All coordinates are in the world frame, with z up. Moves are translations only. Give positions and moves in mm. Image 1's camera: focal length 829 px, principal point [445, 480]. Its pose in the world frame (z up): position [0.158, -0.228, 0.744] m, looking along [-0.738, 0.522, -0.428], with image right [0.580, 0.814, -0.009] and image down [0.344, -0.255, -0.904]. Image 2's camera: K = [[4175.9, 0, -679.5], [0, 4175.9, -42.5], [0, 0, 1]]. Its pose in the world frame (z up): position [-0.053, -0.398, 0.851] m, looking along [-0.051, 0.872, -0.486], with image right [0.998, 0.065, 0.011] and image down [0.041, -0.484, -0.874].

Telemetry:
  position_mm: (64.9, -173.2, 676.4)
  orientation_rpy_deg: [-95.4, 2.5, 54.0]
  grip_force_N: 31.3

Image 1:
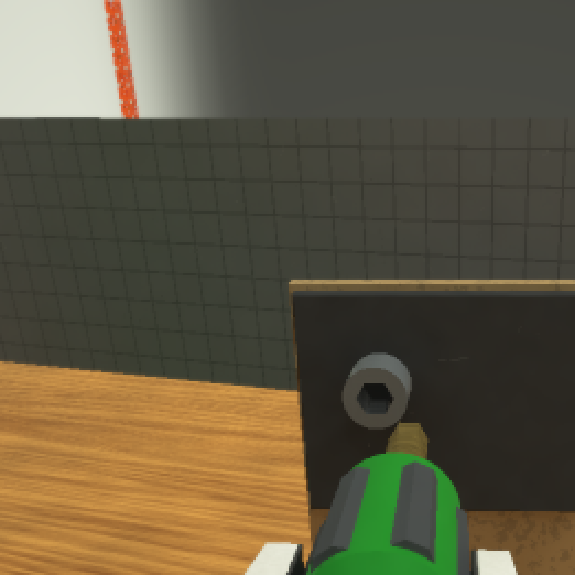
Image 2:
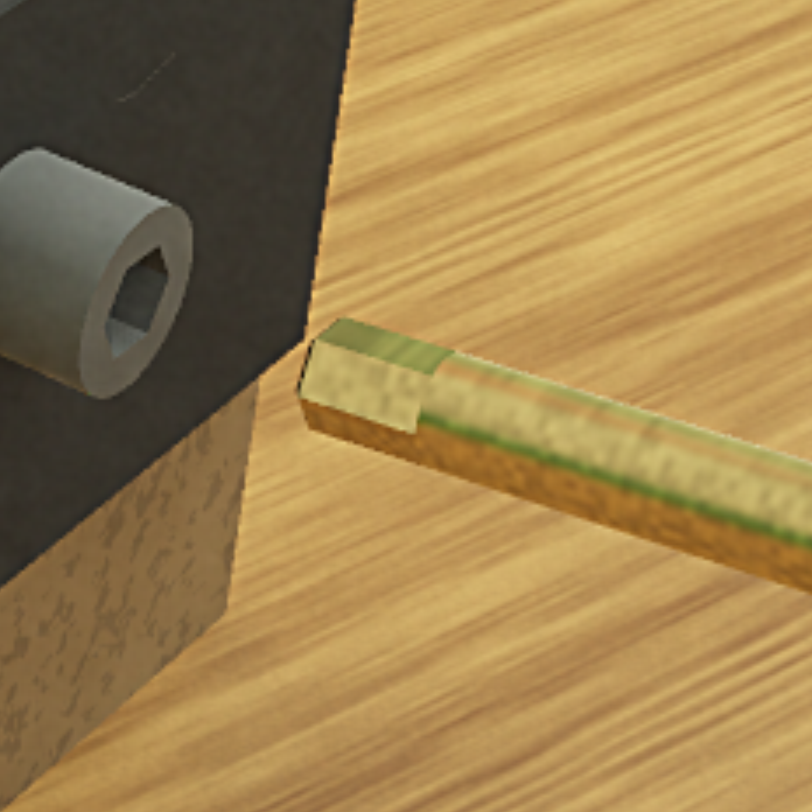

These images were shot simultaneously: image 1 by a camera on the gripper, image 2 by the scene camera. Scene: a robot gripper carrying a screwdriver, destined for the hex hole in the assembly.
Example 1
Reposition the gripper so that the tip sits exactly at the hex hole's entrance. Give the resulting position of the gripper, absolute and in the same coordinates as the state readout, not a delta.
(50.6, -173.4, 682.0)
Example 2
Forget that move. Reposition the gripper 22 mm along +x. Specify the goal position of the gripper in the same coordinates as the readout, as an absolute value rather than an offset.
(86.9, -173.2, 676.4)
